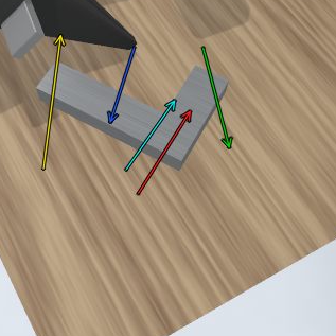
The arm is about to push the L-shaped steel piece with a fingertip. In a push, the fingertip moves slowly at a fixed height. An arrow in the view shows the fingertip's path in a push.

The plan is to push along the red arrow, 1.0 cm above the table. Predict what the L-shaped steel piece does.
It slides, and turns counterclockwise by about 30° (seen from above).

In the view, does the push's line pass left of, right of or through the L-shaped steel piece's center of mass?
Right of it

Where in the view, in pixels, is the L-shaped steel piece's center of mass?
[138, 111]

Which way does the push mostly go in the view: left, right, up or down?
up

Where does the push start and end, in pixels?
From [138, 193] to [189, 111]
